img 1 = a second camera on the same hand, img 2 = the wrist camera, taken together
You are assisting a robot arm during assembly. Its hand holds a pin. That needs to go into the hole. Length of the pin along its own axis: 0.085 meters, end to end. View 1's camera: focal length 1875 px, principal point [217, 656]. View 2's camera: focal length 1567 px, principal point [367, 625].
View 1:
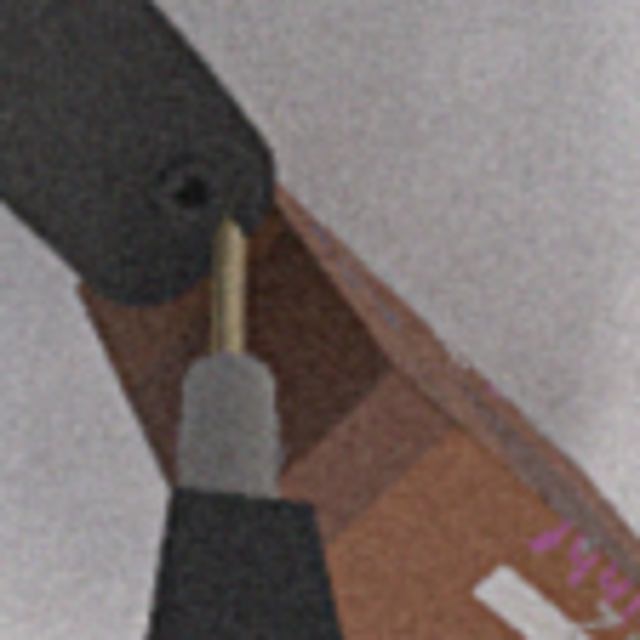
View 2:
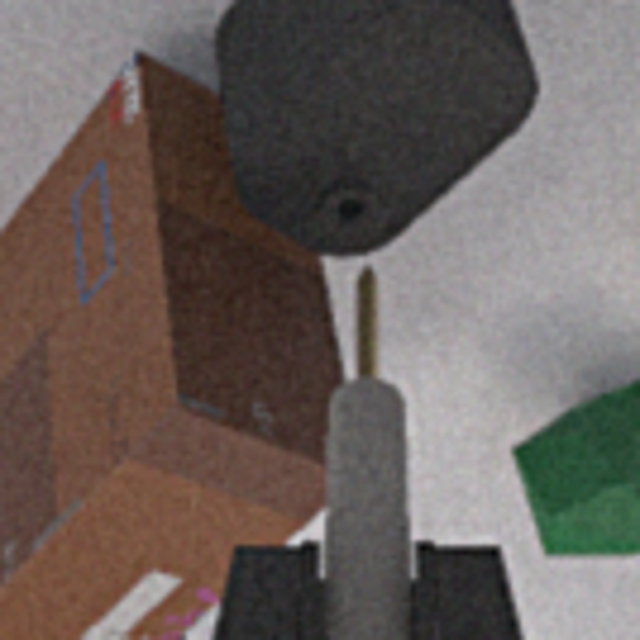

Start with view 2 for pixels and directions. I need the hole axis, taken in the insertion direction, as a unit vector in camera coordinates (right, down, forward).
[-0.15, -0.83, 0.54]
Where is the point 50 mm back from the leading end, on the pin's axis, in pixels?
[367, 509]
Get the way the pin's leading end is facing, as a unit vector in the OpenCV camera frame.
[0.00, -0.69, 0.73]
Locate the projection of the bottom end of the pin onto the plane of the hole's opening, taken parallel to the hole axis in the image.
[357, 219]
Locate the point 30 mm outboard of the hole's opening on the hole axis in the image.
[386, 383]
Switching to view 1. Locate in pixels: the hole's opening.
[195, 196]
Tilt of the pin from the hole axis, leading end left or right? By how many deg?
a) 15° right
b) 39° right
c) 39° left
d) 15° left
a
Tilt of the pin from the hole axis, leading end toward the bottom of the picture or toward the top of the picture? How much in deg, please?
up, 7°
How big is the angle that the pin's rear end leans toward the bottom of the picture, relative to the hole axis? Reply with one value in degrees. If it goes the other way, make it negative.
7
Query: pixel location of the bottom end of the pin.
[227, 218]
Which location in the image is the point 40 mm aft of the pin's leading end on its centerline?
[228, 441]
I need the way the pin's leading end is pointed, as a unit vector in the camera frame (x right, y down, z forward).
[0.00, -0.69, 0.73]
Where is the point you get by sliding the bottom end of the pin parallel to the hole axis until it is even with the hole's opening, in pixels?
[207, 187]
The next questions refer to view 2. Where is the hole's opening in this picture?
[349, 212]
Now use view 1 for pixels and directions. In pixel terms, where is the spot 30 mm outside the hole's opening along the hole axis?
[270, 313]
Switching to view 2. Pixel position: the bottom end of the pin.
[367, 264]
